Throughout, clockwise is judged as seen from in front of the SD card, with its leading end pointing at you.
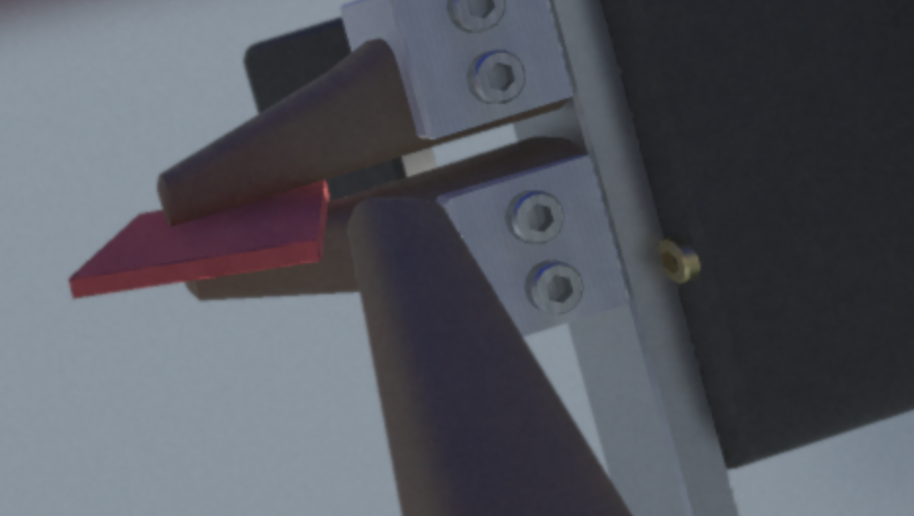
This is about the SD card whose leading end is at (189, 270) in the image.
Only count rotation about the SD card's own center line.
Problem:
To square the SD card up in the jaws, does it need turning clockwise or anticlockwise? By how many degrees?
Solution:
Anticlockwise, 4°
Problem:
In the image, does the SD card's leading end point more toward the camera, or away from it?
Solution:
Toward
